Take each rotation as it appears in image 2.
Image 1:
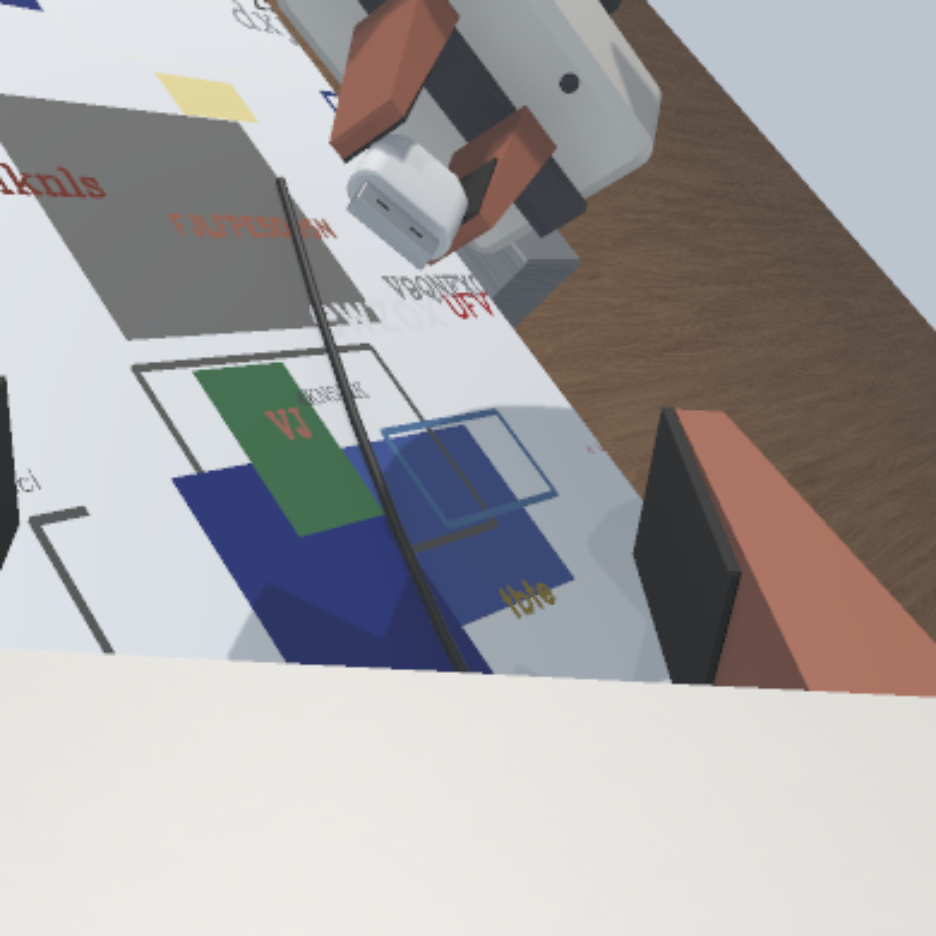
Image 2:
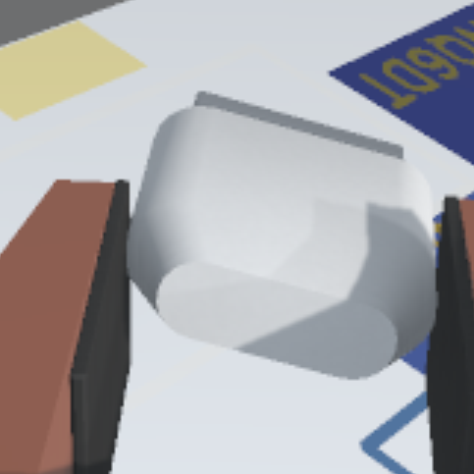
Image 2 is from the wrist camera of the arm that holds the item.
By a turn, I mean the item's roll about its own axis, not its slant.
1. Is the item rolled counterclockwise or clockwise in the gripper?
Clockwise
